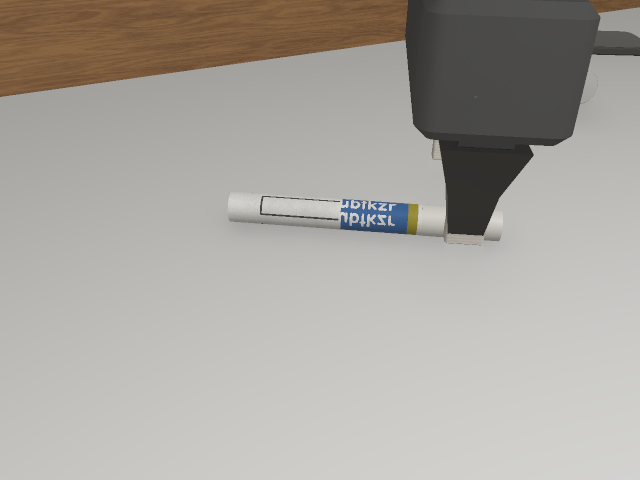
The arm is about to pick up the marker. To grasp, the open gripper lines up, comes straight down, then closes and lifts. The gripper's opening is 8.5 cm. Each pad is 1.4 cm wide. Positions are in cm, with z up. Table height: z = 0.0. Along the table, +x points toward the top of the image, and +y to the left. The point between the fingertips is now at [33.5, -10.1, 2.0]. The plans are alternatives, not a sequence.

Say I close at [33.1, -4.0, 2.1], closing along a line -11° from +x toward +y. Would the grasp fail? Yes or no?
Yes

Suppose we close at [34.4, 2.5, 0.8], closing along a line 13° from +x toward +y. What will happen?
A finger catches its edge, and pushes it aside.

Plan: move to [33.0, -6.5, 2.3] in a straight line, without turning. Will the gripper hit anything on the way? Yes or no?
No

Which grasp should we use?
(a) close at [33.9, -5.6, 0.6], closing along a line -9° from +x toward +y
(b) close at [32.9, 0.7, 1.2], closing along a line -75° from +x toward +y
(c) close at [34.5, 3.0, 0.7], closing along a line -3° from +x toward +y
(a)

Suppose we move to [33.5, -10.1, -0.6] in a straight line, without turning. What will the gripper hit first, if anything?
The table

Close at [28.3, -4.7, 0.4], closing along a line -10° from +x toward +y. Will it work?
No

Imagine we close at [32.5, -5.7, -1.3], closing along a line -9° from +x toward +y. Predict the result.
A finger hits the table on the way in.

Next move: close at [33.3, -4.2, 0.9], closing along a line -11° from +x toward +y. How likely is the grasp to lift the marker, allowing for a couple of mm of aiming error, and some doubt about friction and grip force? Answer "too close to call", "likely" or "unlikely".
too close to call
